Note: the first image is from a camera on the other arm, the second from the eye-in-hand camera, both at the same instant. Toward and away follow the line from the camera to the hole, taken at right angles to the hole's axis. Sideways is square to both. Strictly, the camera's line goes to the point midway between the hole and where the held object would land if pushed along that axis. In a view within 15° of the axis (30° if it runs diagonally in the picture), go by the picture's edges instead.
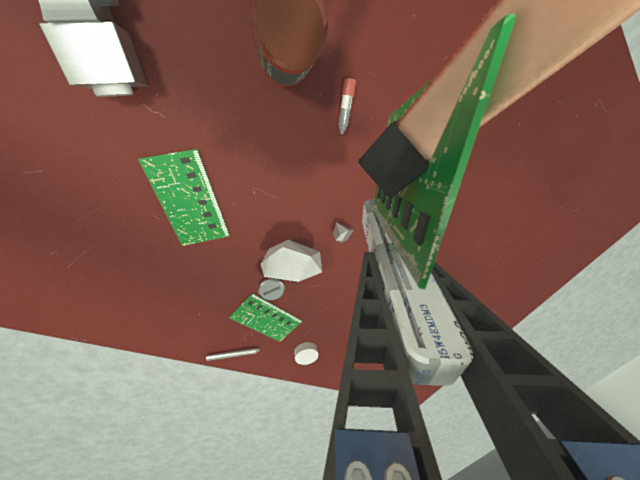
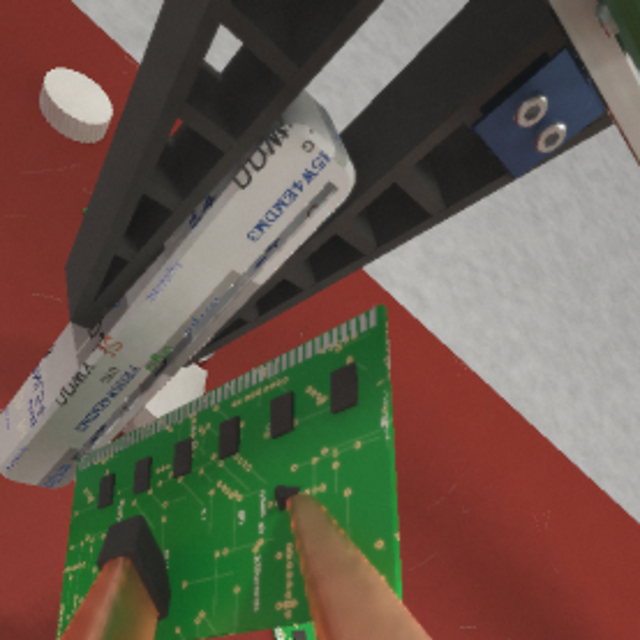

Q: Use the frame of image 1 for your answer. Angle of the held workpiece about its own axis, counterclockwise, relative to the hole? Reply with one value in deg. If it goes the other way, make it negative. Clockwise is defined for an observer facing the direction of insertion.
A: -4
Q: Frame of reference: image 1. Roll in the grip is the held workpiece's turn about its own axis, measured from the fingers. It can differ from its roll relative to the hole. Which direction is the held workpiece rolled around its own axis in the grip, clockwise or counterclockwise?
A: Counterclockwise
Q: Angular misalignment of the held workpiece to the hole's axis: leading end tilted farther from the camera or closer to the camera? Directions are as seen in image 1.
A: Closer
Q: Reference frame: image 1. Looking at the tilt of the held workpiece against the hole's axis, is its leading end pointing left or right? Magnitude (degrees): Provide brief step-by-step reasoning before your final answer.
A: Leading end at [387, 232]
50 mm back along its center line: [415, 104]
If it were straight, that would be at [411, 100]
The difference has a component of 4.9 px right
At about 3.12 px/mm, that's 4.9 / 3.12 = 1.6 mm
Its rear end leans asin(1.6 / 50) = 2° that way, so its leading end points left
Answer: 2 degrees left
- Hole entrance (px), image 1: [389, 253]
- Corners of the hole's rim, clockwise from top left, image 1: [372, 209], [375, 209], [424, 341], [417, 341]
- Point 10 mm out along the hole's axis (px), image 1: [393, 236]
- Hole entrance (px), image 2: [178, 350]
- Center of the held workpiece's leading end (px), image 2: [200, 398]
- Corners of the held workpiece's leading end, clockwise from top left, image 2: [82, 455], [370, 308], [375, 312], [88, 457]
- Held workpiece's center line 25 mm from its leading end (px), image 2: [194, 503]
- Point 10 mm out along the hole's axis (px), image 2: [186, 385]
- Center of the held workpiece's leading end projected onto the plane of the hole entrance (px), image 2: [189, 355]
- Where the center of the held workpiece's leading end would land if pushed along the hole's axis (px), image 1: [383, 253]
